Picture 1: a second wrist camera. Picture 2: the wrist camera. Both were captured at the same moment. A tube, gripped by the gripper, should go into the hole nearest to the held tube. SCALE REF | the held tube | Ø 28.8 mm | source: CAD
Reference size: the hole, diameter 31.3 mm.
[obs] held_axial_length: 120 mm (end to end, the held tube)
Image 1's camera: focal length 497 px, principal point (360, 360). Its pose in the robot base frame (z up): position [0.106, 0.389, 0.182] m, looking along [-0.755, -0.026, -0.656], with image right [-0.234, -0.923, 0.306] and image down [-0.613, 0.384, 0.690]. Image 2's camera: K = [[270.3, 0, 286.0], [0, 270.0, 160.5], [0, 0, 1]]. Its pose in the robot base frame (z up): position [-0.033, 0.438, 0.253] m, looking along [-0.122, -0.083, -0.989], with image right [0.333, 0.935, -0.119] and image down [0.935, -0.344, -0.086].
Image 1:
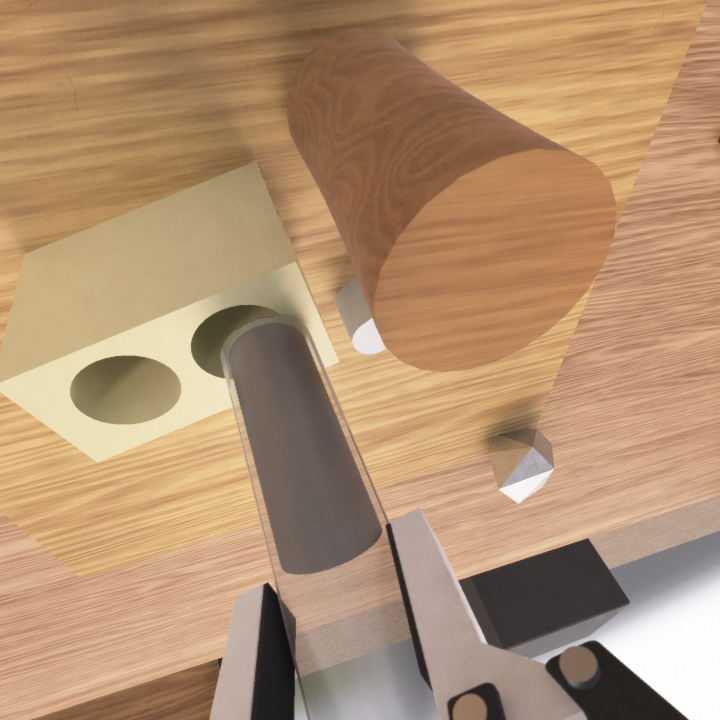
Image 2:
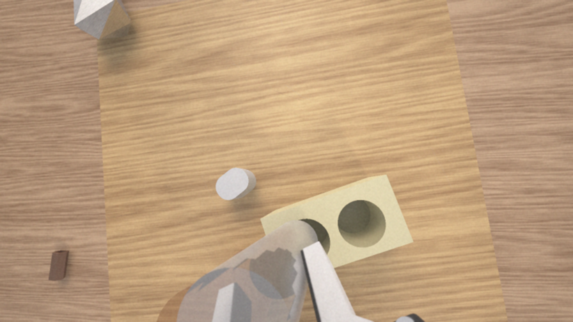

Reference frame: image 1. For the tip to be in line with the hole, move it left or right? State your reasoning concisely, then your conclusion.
Tip at (267, 348), hole at (243, 344)
Gap along the axis ≈ 2.8 mm
Pushed straight in, it lands at (265, 342)
Its miss has a component of 21.8 px right
Scale that way ≈ 3.24 px/mm
Offset = 21.8 / 3.24 = 6.7 mm
So: left
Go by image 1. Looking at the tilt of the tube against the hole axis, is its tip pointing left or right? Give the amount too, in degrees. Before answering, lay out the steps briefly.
Tip at (267, 348)
50 mm back along its center line: (312, 486)
If it were straight, that would be at (304, 485)
The difference has a component of 7.9 px right
At about 4.08 px/mm, that's 7.9 / 4.08 = 1.9 mm
Its rear end leans asin(1.9 / 50) = 2° that way, so its tip points left
So: 2 deg left
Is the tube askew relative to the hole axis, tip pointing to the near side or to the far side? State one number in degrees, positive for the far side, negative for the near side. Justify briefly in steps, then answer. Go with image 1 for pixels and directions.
If it were straight, the tube would be seen about 44° from end-on
It's seen about 46° from end-on
Its rear end leans 46 - 44 = 2° to the far side, so its tip points to the near side
So: -2
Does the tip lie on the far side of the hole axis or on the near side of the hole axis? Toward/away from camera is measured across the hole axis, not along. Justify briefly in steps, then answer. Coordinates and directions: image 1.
Tip at (267, 348), hole at (243, 344)
Gap along the axis ≈ 2.8 mm
Pushed straight in, it lands at (265, 342)
Its miss has a component of 3.2 px to the far side
Scale that way ≈ 2.32 px/mm
Offset = 3.2 / 2.32 = 1.4 mm
So: far side
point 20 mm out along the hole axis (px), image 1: (254, 391)
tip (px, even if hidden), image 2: (296, 241)
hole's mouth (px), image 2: (306, 242)
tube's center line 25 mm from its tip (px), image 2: (291, 249)
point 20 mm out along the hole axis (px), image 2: (305, 249)
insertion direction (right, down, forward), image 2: [0.12, 0.09, 0.99]
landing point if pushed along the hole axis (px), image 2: (296, 240)
